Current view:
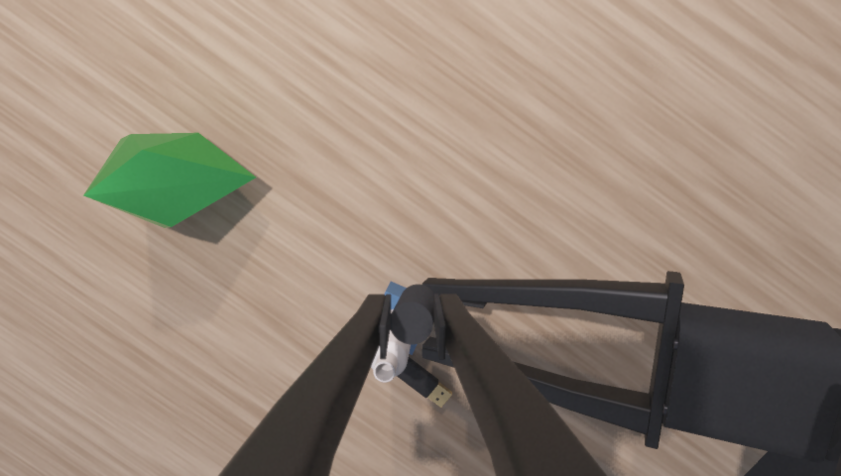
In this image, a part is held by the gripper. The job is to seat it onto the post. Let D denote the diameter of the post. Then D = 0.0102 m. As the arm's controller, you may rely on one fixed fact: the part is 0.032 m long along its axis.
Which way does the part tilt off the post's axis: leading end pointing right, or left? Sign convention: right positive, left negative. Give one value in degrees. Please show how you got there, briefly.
Leading end at [418, 302]
30 mm back along its center line: [411, 321]
If it were straight, that would be at [413, 324]
The difference has a component of 2.9 px left
At about 2.66 px/mm, that's 2.9 / 2.66 = 1.1 mm
Its back end leans asin(1.1 / 30) = 2° that way, so its leading end points right
Answer: 2
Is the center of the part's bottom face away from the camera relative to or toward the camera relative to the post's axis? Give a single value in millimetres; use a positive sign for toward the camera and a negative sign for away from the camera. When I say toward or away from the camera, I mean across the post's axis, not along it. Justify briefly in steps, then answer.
Leading end at [418, 302], post at [384, 372]
Gap along the axis ≈ 2.1 mm
Pushed straight on, it lands at [418, 300]
Its miss has a component of 77.7 px toward the camera
Scale that way ≈ 2.11 px/mm
Offset = 77.7 / 2.11 = 36.8 mm
Answer: 36.8
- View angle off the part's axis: 15°
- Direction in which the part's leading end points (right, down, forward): [0.10, -0.11, 0.99]
